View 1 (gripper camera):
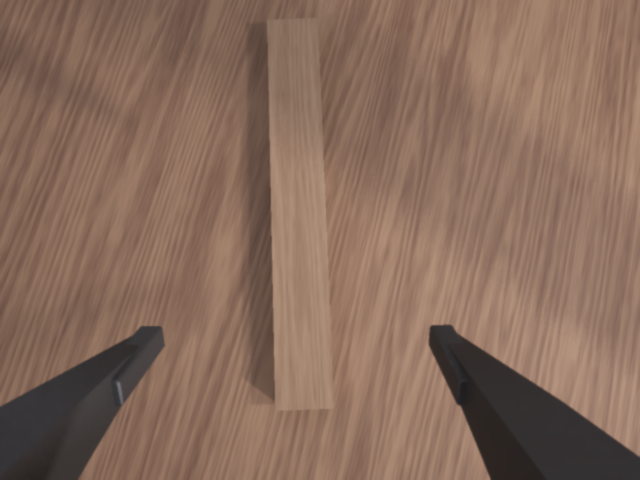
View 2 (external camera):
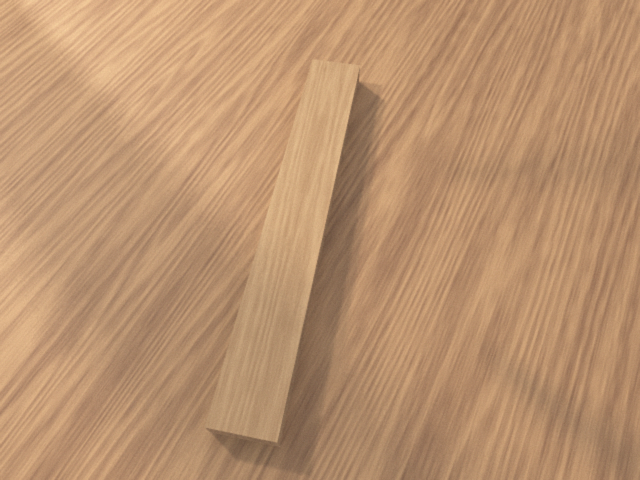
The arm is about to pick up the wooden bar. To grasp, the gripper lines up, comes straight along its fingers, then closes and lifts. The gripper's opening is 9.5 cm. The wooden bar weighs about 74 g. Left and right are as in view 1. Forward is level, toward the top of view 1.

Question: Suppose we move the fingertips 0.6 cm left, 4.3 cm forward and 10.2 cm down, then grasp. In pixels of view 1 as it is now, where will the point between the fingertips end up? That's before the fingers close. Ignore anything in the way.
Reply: (297, 250)

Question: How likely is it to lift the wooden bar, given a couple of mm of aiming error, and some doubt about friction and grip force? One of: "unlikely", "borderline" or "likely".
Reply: likely
